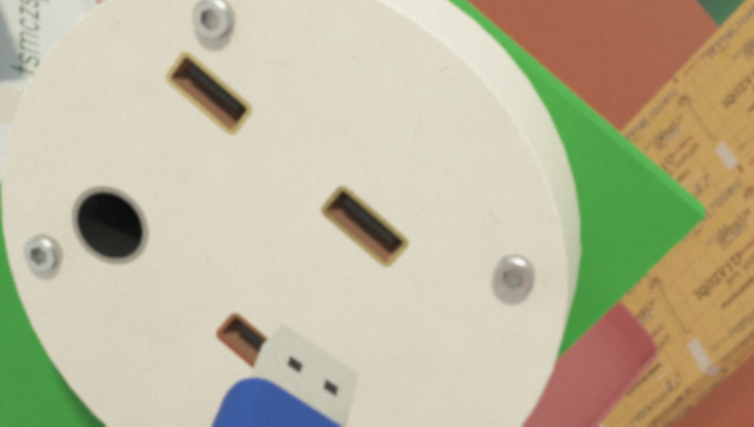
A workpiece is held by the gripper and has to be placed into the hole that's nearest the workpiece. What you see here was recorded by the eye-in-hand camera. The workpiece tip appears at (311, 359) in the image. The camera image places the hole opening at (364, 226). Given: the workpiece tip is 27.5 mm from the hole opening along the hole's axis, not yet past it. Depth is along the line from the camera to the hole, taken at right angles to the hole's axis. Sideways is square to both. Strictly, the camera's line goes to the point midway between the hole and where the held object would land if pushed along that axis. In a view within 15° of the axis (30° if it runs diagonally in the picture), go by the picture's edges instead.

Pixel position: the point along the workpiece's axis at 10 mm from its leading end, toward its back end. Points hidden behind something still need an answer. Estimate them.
(294, 412)
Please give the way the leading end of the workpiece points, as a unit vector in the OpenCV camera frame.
[0.00, -0.32, 0.95]
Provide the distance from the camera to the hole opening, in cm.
15.3 cm
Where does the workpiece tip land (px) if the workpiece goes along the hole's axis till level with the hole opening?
(381, 261)
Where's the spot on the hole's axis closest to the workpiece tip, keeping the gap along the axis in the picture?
(290, 318)
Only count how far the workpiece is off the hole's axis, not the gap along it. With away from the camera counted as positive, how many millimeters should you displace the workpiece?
-3.1 mm
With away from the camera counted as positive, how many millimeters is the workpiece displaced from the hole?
3.1 mm
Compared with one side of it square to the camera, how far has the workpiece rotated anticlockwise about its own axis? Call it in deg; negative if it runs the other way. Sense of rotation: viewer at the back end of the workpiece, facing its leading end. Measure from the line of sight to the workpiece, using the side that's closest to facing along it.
-21
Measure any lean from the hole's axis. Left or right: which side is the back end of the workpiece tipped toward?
Right
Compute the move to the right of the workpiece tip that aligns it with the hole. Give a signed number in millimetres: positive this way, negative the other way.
-5.2
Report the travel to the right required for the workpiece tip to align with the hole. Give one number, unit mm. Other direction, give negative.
-5.2
